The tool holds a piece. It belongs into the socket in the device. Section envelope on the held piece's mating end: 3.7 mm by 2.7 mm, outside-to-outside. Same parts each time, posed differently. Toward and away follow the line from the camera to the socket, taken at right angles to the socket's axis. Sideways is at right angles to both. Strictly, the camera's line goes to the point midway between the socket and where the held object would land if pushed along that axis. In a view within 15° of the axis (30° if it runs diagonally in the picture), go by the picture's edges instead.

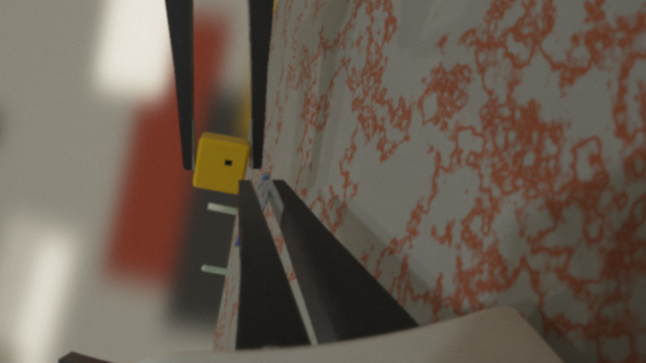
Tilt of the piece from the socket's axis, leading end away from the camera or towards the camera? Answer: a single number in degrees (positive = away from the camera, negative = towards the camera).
+1
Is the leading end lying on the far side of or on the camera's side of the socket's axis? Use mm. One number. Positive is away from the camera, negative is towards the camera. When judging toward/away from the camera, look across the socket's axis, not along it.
+5.5
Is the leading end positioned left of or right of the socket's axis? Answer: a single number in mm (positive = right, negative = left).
+23.1
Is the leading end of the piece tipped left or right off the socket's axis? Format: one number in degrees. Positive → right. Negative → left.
+7
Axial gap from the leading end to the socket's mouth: 4.0 mm

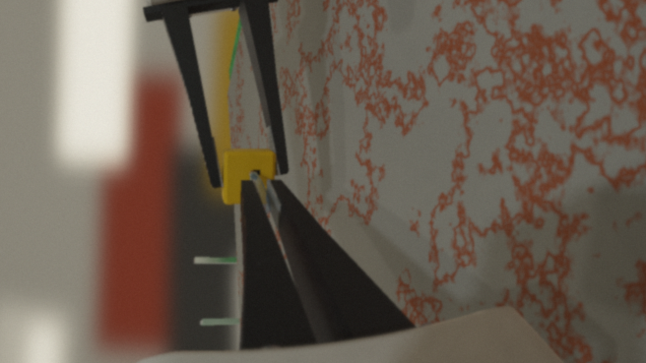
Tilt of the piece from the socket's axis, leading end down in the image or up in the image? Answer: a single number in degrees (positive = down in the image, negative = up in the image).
-9
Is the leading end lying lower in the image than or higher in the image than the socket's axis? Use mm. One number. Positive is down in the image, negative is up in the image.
-0.3
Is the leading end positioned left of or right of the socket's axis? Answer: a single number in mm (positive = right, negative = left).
-2.7
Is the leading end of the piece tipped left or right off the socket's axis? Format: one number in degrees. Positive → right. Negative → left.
+1
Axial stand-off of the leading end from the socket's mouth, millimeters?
Unclear from nearly end-on: probably 0 to 12 mm. A side view would help.

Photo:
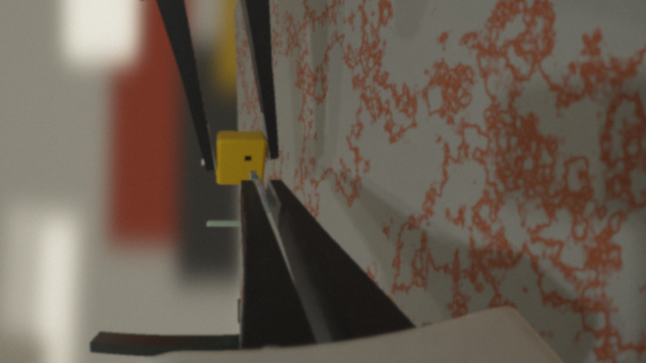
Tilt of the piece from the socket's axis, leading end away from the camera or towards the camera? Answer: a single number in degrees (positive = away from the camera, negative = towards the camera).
+7
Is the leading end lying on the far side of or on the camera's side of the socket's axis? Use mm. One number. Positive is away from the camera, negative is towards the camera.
+0.5
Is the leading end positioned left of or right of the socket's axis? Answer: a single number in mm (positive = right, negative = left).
+0.9
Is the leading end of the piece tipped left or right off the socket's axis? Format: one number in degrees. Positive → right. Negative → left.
-3
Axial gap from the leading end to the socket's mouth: 18.2 mm

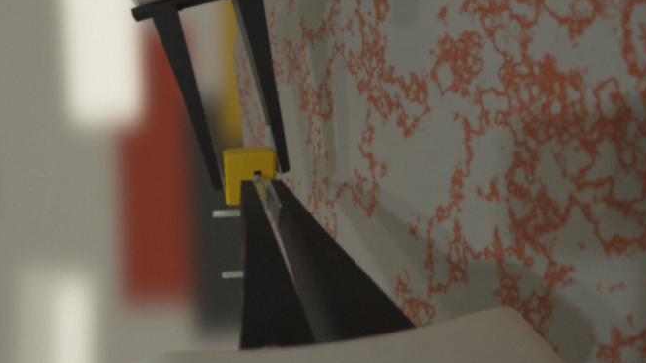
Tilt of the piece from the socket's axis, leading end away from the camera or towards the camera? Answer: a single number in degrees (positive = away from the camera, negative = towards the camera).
+5
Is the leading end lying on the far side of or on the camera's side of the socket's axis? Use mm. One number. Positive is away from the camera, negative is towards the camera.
+0.4
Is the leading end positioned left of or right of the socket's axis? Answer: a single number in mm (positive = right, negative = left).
-1.3
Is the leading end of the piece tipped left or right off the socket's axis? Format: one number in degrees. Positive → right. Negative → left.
+1
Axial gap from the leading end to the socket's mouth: 2.3 mm
